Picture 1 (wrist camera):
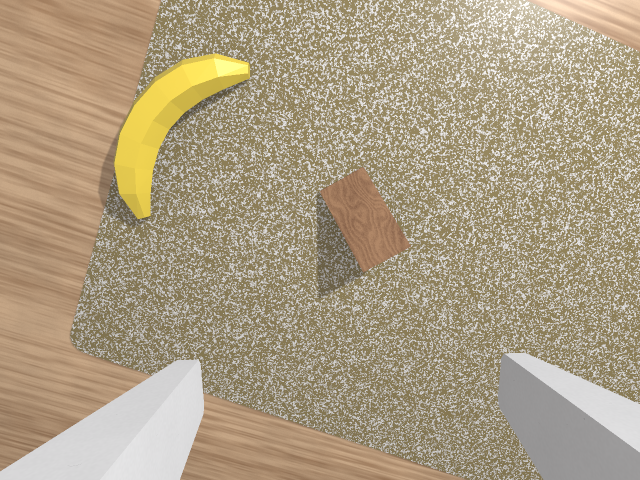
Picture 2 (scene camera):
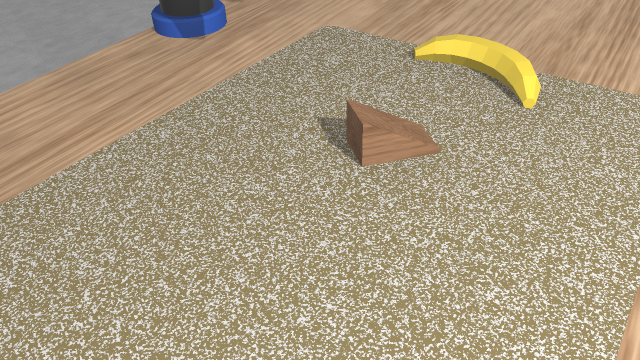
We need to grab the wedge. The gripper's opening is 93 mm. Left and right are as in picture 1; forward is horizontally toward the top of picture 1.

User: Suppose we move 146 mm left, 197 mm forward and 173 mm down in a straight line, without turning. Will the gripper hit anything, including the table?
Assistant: No.
